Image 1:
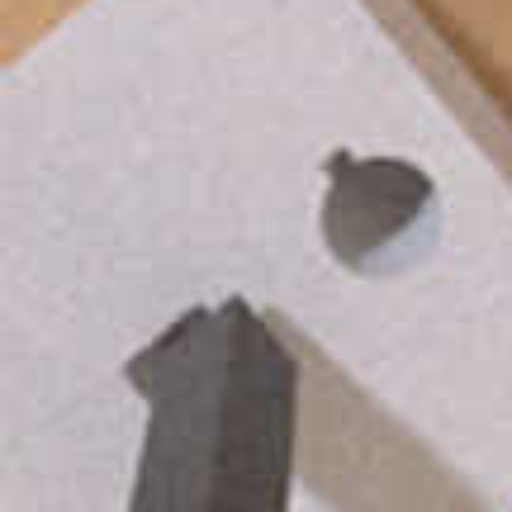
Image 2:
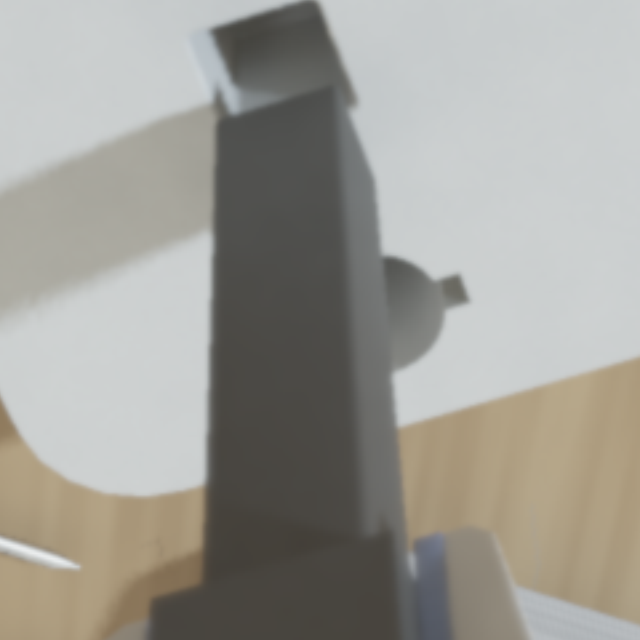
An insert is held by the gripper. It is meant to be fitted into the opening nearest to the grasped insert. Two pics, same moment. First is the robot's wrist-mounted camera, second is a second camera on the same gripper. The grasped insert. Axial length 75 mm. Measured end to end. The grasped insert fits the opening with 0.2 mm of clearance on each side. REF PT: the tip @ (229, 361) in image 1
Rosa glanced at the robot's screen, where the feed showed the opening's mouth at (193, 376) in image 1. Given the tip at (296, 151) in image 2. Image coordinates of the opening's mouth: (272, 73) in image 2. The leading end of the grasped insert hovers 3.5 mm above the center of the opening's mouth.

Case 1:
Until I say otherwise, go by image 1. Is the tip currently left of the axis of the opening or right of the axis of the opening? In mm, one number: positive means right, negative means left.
+3.5

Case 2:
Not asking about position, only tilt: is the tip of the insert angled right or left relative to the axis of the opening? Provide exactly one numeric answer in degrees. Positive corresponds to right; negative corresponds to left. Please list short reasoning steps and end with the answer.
Tip at (229, 361)
20 mm back along its center line: (212, 486)
If it were straight, that would be at (206, 488)
The difference has a component of 5.2 px right
At about 10.89 px/mm, that's 5.2 / 10.89 = 0.5 mm
Its rear end leans asin(0.5 / 20) = 1° that way, so its tip points left
Answer: -1

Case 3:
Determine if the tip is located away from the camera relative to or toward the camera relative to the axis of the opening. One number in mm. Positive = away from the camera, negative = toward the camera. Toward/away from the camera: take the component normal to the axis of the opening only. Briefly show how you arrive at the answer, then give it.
Image 1: tip at (229, 361), opening at (193, 376)
Image 2: tip at (296, 151), opening at (272, 73)
Let g be the gap along the axis, d the offset away from image 1's camera, and s the offset to the right in image 1
s ≈ 3.5 mm
In image 1 it looks -2.0 mm out along the axis: 0.51 g + 0.86 d - 0.01 s = -2.0
In image 2 it looks 6.3 mm out along the axis: 0.5 g - 0.46 d + 0.73 s = 6.3
Solving: g = 3.5 mm, d = -4.4 mm
Answer: -4.4
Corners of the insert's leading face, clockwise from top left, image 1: (158, 356), (237, 288), (301, 366), (222, 434)
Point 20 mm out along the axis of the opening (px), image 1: (165, 503)
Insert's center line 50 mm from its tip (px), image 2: (311, 614)
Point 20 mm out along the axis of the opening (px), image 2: (274, 210)
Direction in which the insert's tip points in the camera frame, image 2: [-0.08, -0.48, 0.87]
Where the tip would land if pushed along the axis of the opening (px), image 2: (295, 128)
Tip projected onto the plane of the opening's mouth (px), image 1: (233, 341)

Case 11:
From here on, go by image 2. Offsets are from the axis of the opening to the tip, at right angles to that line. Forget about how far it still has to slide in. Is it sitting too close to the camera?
No

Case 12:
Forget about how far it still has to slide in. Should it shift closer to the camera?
Yes

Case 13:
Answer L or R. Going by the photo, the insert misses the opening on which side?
R

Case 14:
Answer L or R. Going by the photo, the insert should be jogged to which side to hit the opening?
L
